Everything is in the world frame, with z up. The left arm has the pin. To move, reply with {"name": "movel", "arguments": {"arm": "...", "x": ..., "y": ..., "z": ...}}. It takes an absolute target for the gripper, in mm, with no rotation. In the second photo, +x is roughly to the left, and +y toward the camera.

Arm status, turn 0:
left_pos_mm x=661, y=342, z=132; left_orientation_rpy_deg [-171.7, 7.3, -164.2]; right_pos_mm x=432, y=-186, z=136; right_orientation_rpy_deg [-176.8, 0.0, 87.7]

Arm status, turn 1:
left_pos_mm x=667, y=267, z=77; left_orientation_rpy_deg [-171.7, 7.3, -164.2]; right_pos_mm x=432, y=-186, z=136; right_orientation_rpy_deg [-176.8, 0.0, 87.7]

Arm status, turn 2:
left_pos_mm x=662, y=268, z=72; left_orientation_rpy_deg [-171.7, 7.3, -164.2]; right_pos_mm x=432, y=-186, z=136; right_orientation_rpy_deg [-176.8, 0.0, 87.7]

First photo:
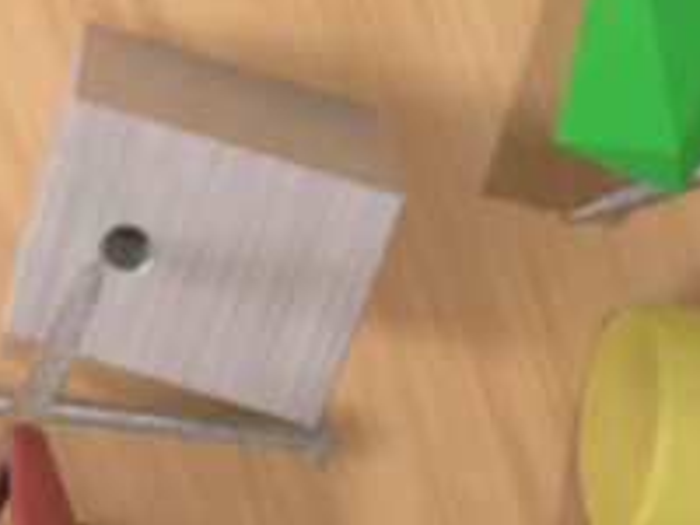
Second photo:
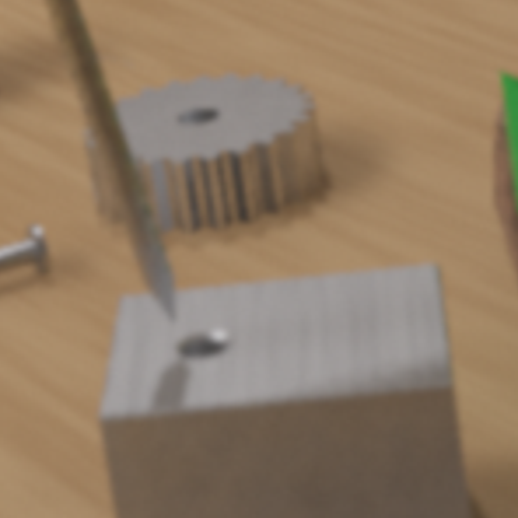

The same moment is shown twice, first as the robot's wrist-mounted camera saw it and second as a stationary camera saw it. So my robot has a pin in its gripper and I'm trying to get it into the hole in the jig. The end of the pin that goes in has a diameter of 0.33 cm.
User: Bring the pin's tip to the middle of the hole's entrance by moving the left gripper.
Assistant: {"name": "movel", "arguments": {"arm": "left", "x": 659, "y": 268, "z": 69}}

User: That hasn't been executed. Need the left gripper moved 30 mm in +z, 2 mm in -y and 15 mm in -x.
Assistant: {"name": "movel", "arguments": {"arm": "left", "x": 647, "y": 266, "z": 102}}
